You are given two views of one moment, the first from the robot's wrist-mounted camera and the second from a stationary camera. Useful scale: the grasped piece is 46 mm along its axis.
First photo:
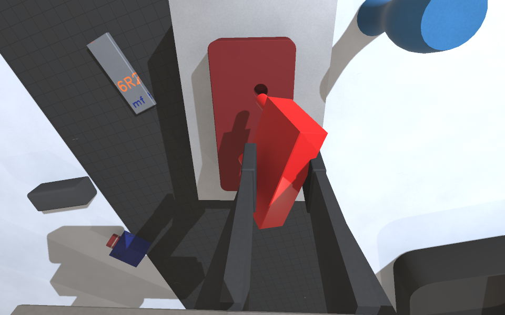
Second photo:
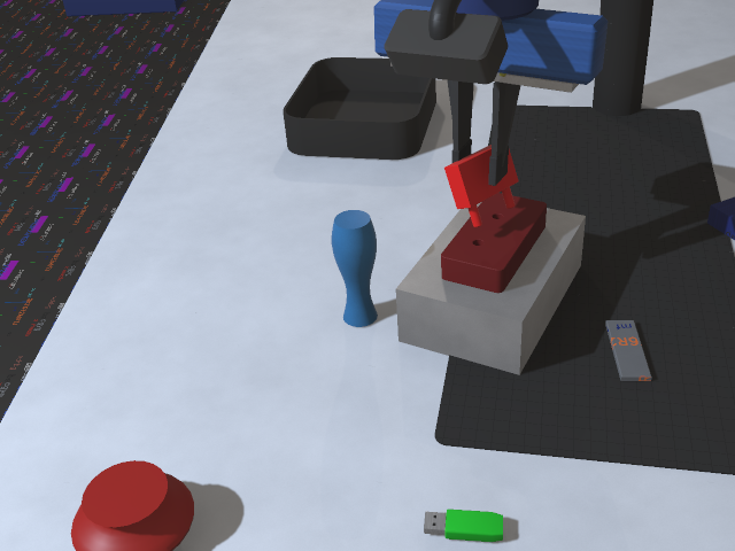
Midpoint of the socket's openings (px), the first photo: [260, 122]
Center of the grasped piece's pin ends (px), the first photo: [251, 130]
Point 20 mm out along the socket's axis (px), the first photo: [260, 136]
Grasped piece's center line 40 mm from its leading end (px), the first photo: [283, 177]
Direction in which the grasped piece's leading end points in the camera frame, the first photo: [-0.36, -0.60, 0.72]
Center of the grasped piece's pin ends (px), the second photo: [494, 216]
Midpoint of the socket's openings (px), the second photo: [488, 229]
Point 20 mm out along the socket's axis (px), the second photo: [488, 204]
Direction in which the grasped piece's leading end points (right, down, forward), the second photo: [0.32, 0.92, 0.23]
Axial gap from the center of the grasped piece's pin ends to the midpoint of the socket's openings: 11.6 mm
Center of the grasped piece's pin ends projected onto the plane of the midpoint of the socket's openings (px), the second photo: [494, 230]
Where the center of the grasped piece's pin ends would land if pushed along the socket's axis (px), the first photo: [252, 122]

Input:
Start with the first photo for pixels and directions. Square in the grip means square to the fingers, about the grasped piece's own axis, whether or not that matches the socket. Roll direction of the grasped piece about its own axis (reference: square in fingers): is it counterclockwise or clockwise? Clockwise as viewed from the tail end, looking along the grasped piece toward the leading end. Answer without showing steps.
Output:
Clockwise

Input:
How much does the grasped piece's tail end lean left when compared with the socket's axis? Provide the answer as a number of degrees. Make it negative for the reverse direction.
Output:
-24

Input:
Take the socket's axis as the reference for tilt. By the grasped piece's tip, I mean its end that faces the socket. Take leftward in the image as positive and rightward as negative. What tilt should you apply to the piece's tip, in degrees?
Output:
-24°

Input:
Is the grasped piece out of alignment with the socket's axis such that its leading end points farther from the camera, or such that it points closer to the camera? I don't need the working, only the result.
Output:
Closer

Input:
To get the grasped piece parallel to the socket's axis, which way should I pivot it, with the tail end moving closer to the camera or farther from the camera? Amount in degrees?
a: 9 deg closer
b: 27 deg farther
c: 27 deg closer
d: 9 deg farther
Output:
a

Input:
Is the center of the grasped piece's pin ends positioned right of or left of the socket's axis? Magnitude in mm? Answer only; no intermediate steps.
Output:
Left, 4.9 mm

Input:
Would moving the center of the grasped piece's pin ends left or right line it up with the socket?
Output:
Right

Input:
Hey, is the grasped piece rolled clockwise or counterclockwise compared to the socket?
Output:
Clockwise

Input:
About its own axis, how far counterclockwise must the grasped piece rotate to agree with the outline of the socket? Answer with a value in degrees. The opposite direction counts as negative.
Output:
16

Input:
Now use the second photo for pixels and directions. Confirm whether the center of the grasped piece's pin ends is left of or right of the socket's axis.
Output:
Right

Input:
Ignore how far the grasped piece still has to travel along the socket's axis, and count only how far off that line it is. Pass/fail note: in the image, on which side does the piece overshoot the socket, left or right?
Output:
Right
